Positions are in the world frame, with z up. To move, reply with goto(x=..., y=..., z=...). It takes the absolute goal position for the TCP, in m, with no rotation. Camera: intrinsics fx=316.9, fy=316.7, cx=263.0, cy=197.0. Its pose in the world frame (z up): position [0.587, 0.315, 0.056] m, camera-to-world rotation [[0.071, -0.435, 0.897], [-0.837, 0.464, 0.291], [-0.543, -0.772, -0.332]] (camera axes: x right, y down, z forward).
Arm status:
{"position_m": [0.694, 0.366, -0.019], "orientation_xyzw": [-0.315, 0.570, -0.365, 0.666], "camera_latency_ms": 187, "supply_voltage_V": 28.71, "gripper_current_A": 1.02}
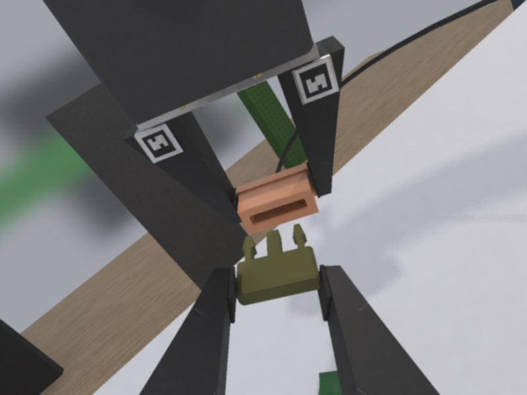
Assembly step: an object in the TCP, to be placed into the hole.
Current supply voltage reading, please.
28.71 V

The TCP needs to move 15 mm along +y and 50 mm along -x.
goto(x=0.644, y=0.381, z=-0.019)

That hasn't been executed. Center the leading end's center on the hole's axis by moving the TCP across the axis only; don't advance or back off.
goto(x=0.694, y=0.363, z=-0.021)
